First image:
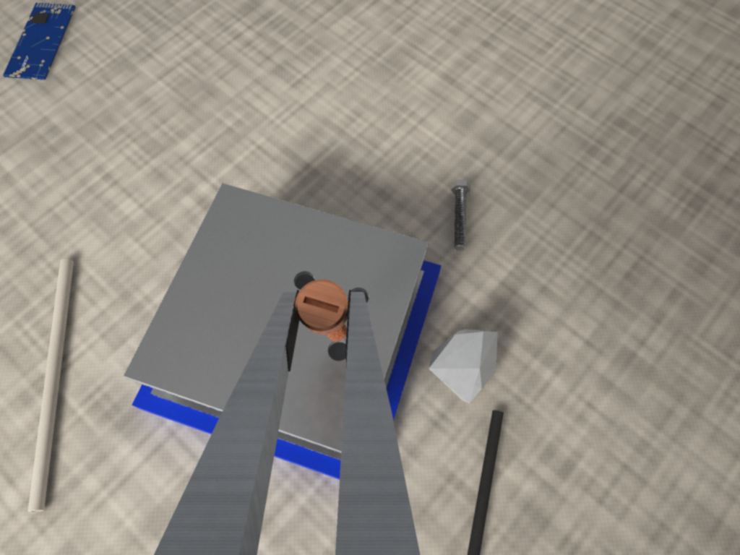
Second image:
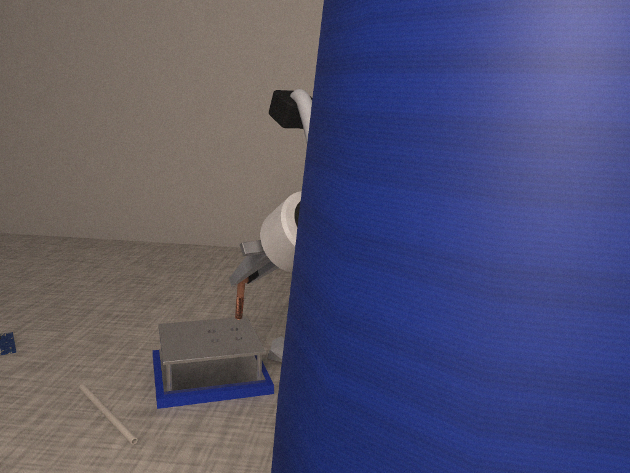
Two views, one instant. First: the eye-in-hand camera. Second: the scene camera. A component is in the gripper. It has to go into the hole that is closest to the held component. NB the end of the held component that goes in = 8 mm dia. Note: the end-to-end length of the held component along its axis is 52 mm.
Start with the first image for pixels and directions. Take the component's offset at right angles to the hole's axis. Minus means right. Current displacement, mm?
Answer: -0.8 mm
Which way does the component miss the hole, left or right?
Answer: right
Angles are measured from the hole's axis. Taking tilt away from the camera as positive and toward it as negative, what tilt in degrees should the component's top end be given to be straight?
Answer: +9.6°
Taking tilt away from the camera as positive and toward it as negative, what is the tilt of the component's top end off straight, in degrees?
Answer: -9.6°
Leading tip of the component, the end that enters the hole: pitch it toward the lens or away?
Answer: Toward the lens
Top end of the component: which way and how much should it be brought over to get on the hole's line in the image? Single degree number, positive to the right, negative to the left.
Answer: 3.2°
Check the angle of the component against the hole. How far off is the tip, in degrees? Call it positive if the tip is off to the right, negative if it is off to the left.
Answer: +3.2°
